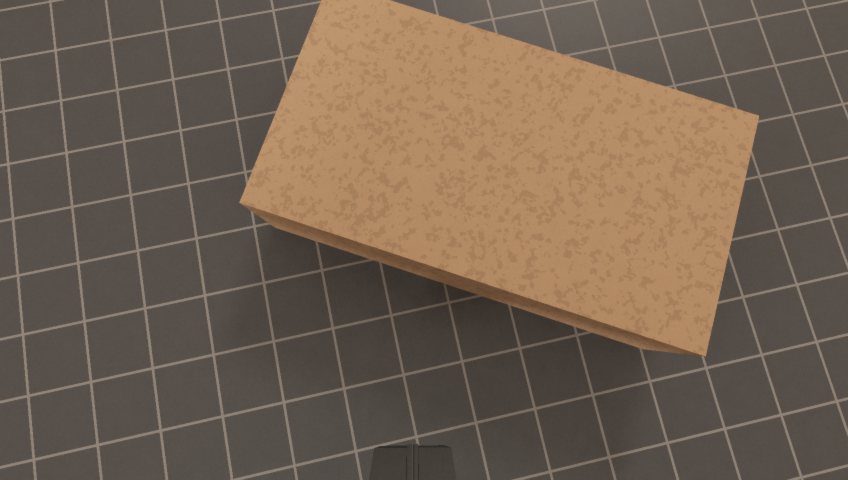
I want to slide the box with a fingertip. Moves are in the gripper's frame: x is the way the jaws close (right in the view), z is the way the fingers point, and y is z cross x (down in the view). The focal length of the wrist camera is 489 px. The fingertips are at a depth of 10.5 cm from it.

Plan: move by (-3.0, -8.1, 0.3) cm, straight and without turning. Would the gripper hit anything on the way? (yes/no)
no

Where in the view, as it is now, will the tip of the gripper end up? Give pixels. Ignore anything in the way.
(189, 48)

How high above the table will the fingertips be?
7.2 cm
